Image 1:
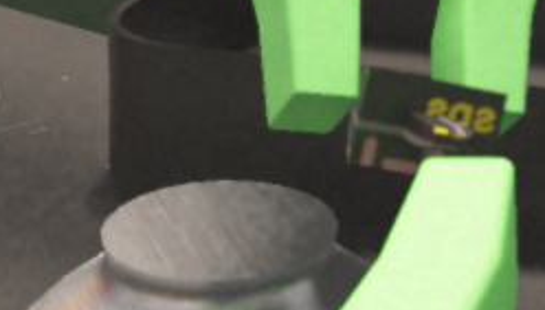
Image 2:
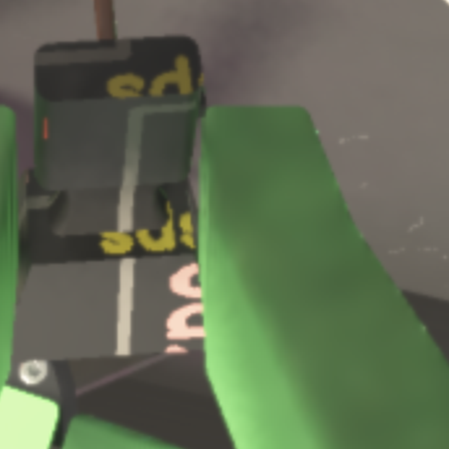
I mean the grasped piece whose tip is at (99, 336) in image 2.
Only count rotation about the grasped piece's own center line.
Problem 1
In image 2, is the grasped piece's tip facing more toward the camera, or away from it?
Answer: Away
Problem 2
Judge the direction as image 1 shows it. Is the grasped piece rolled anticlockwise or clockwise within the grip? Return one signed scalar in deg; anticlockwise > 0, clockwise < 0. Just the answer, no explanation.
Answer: -5
